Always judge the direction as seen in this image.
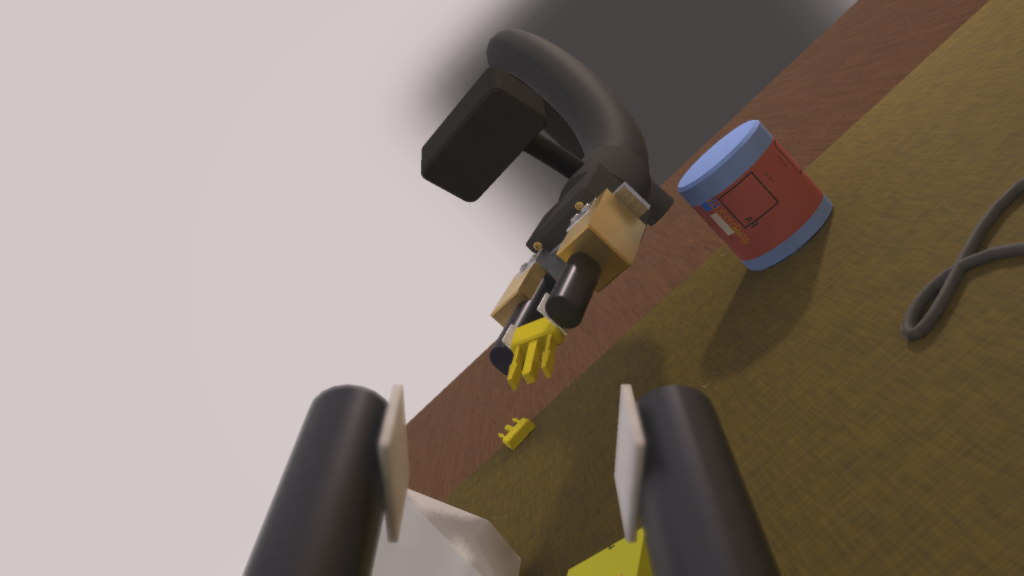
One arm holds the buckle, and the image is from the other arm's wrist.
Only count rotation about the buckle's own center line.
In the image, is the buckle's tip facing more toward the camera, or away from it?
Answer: toward
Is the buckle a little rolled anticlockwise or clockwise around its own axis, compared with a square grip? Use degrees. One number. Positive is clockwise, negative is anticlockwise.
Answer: 22
